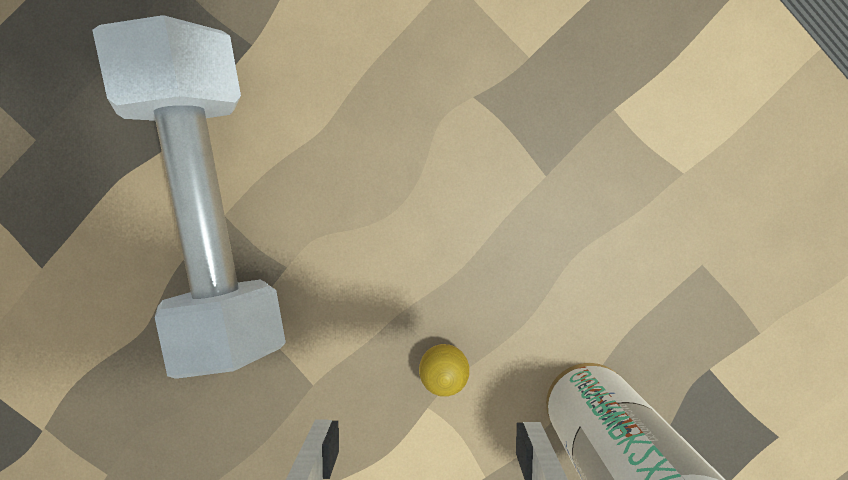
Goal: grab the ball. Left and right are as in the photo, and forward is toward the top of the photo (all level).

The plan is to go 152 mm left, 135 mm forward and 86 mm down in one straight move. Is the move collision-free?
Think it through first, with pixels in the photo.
Path of the gripper's tip: (427, 436) to (136, 97)
Height above the table: 120 mm to 34 mm
After 207 mm, a finger hits the dumbbell at (205, 98).
Answer: No.
